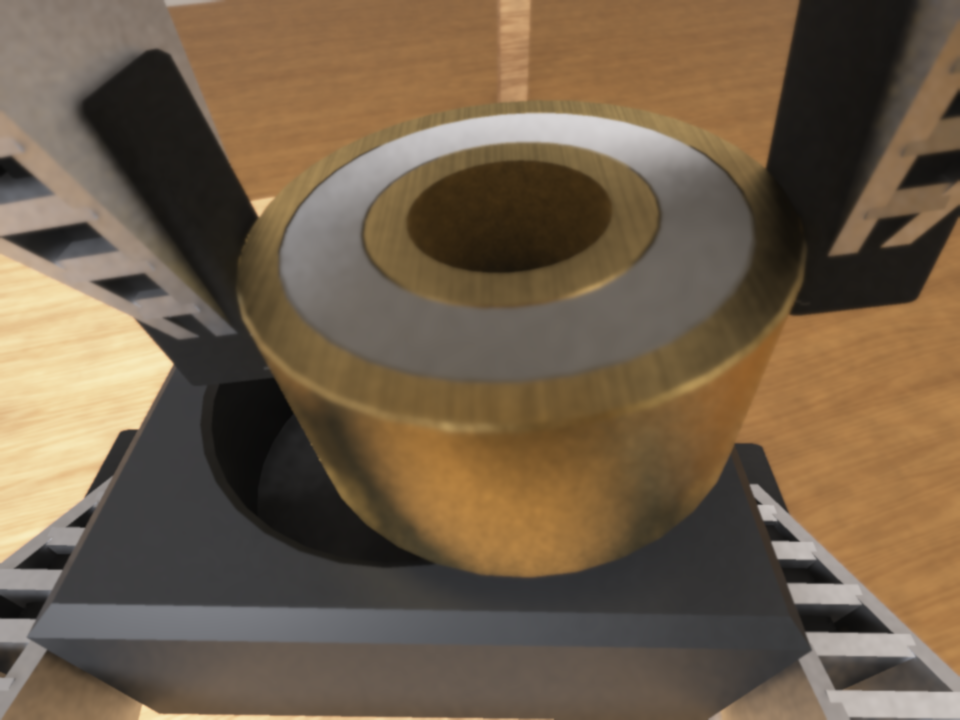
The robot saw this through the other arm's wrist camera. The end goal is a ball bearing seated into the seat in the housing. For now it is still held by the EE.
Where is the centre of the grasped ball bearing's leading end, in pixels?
(518, 373)
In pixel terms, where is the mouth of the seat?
(409, 375)
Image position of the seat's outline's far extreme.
(420, 262)
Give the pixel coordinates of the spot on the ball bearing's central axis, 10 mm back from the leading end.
(513, 297)
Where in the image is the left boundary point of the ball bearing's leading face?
(318, 388)
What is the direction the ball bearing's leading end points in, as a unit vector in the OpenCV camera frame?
[0.09, 0.68, 0.72]
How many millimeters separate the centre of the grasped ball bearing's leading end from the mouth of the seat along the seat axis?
4.3 mm
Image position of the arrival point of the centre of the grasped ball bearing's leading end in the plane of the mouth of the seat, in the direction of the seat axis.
(514, 400)
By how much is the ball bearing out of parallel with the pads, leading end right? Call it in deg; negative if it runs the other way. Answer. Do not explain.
-5.2
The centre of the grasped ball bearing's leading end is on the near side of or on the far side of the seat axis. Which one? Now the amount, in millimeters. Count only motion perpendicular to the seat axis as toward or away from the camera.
3.5 mm to the near side
